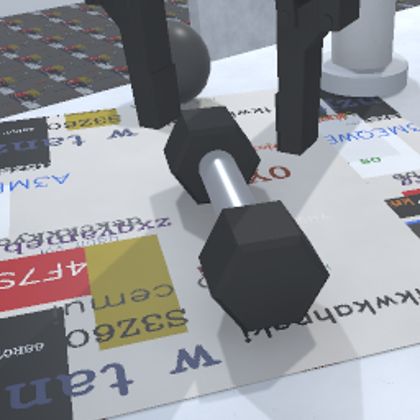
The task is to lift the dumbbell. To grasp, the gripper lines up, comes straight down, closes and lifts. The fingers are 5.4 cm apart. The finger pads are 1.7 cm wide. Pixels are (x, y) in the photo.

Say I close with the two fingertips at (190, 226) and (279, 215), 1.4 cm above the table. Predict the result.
It's held firmly, and lifts cleanly.
